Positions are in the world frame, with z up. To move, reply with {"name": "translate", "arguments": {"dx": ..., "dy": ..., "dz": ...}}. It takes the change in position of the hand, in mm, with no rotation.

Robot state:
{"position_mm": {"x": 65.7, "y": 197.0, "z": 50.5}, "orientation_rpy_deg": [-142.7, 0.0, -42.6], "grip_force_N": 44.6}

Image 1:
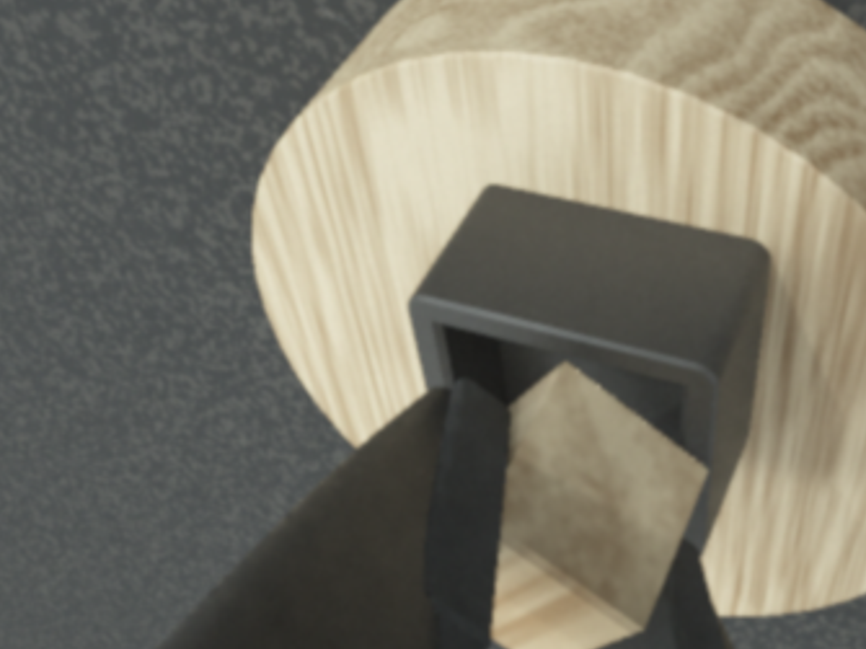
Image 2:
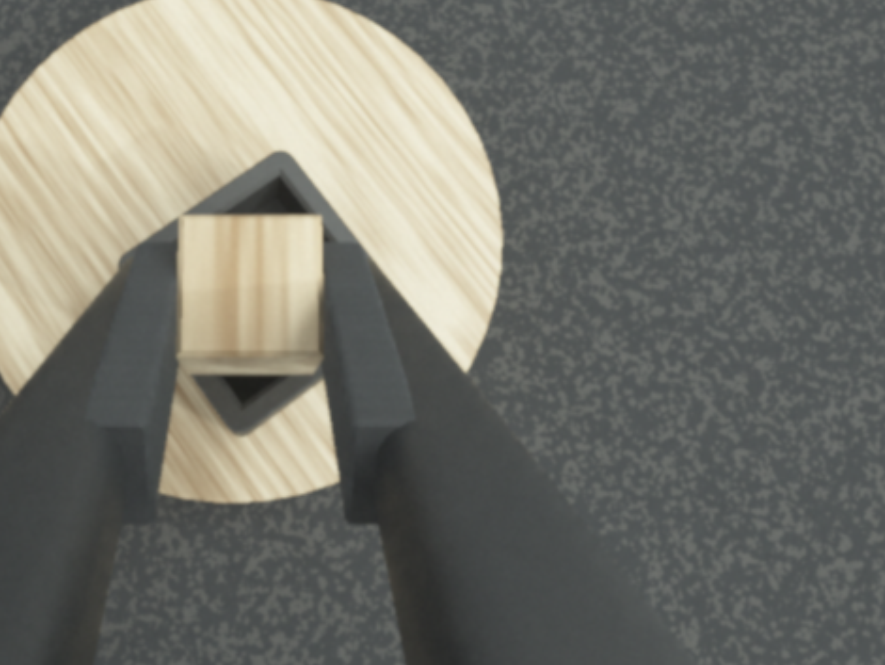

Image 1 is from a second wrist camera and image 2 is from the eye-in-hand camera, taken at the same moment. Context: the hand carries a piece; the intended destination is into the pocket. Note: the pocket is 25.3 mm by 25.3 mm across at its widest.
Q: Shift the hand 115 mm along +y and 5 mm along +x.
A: {"name": "translate", "arguments": {"dx": 5.0, "dy": 115.0, "dz": 0.0}}
